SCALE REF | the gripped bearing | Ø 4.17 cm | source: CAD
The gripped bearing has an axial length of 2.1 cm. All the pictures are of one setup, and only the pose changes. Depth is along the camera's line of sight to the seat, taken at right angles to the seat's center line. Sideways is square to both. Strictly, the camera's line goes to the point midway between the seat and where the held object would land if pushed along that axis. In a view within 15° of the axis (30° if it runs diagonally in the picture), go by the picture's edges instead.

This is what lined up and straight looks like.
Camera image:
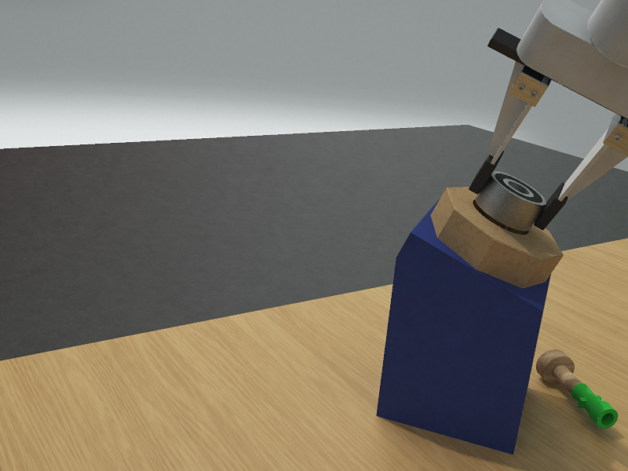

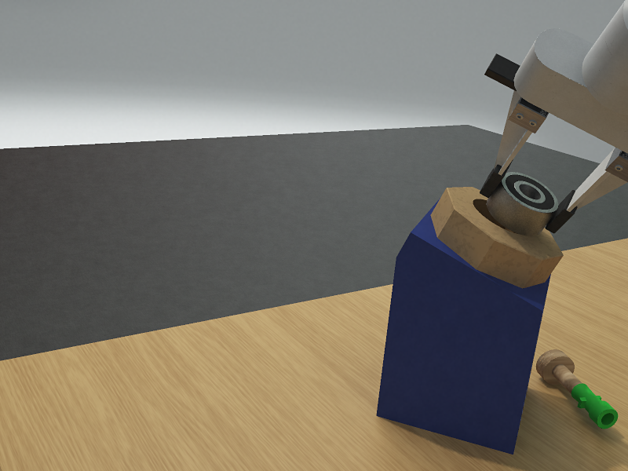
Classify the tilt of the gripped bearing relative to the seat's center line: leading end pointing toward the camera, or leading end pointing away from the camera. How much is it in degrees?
away, 12 degrees
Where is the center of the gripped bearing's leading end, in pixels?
(514, 214)
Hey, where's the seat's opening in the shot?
(500, 216)

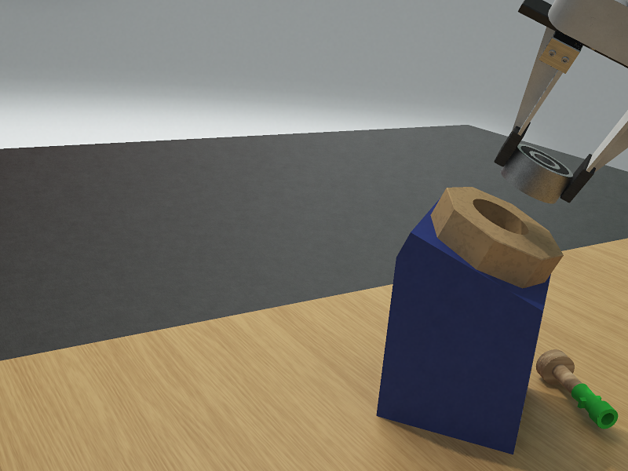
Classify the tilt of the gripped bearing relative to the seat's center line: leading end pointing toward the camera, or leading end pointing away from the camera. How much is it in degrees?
0 degrees
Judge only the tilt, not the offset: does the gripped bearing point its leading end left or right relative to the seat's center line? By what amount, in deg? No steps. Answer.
0 degrees
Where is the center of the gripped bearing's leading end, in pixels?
(528, 186)
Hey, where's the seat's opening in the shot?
(500, 216)

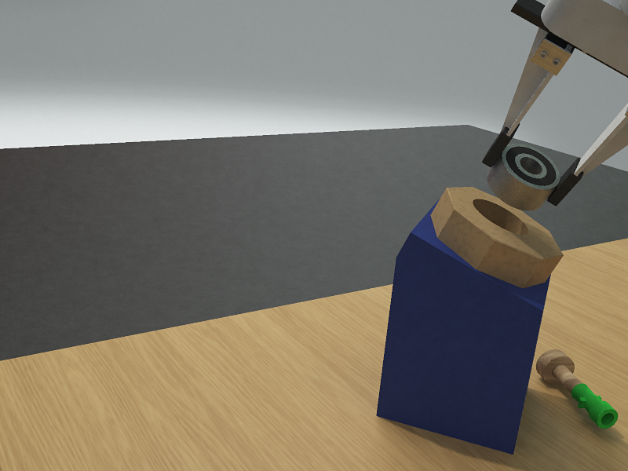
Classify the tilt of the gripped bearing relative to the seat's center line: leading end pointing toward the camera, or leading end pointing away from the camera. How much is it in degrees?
away, 21 degrees
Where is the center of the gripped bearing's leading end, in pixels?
(515, 187)
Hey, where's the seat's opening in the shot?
(500, 216)

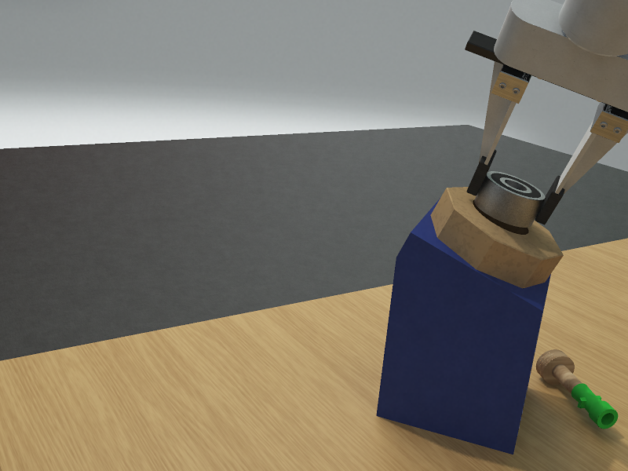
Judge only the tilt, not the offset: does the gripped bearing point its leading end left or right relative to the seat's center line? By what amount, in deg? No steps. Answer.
right, 6 degrees
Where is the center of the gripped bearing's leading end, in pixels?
(503, 212)
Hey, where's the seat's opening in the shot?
(500, 216)

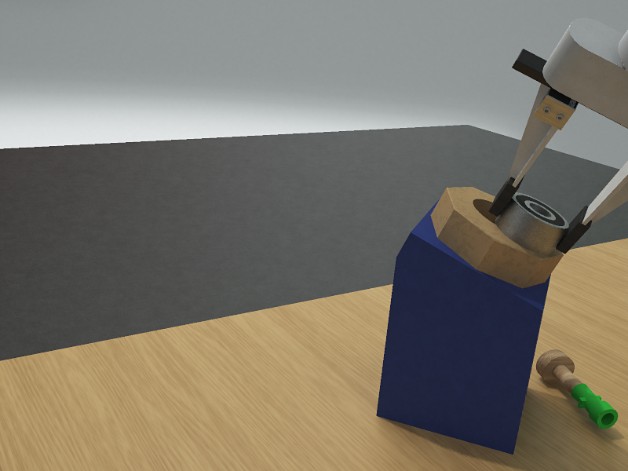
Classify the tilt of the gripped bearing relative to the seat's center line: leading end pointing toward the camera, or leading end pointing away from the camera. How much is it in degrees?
0 degrees
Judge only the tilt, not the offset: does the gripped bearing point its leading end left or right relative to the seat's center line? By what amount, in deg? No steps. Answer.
0 degrees
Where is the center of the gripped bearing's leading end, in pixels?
(523, 235)
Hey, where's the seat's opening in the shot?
(500, 216)

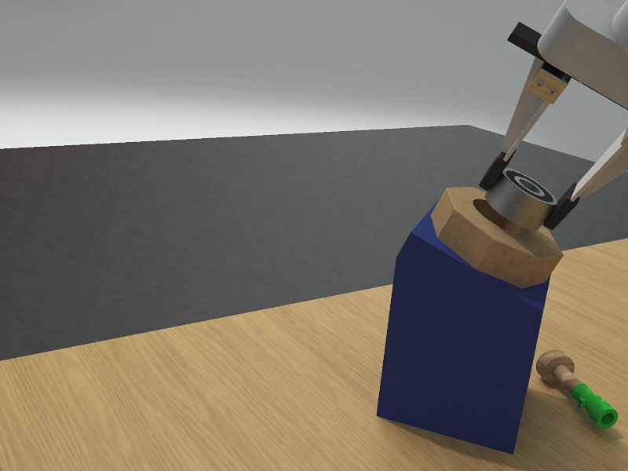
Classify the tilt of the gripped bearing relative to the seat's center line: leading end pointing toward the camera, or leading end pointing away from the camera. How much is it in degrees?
0 degrees
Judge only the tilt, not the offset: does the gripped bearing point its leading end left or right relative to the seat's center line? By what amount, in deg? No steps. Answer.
left, 2 degrees
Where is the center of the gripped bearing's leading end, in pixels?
(512, 211)
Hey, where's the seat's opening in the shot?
(500, 216)

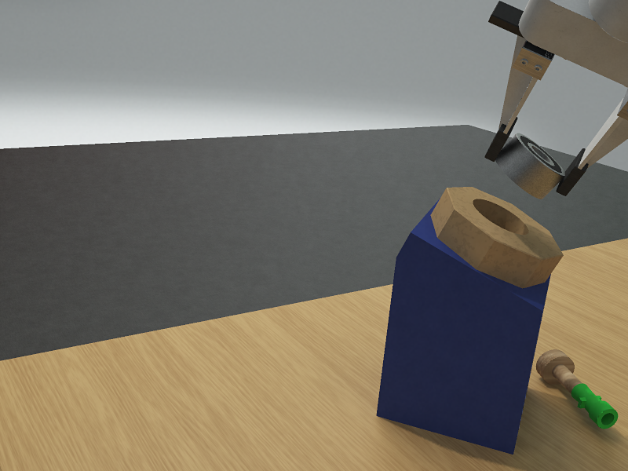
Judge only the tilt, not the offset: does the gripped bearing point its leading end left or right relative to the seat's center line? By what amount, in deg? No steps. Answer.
left, 11 degrees
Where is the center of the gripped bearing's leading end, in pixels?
(519, 177)
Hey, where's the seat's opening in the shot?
(500, 216)
